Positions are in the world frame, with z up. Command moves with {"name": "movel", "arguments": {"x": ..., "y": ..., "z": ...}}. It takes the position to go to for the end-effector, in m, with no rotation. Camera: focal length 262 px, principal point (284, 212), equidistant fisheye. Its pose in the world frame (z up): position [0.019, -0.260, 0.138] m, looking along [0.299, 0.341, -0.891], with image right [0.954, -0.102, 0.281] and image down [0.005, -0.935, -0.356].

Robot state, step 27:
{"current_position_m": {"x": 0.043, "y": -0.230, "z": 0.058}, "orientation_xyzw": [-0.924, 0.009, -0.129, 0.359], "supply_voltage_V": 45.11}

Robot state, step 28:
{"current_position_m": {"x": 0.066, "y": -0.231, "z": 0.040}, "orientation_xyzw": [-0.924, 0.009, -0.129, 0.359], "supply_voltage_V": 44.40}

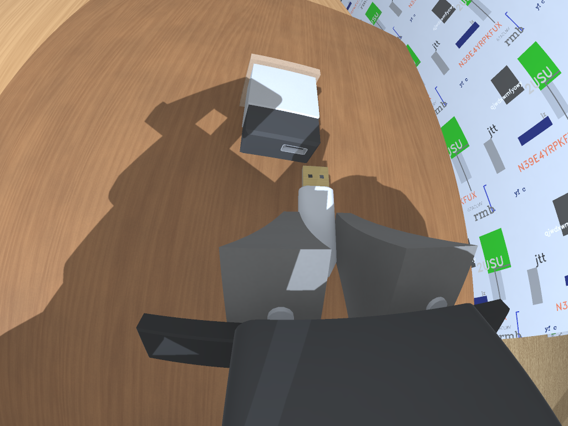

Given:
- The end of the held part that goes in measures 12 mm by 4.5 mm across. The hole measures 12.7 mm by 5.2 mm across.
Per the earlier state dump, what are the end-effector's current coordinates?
{"x": 0.066, "y": -0.231, "z": 0.040}
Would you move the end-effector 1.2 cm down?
{"name": "movel", "arguments": {"x": 0.066, "y": -0.231, "z": 0.028}}
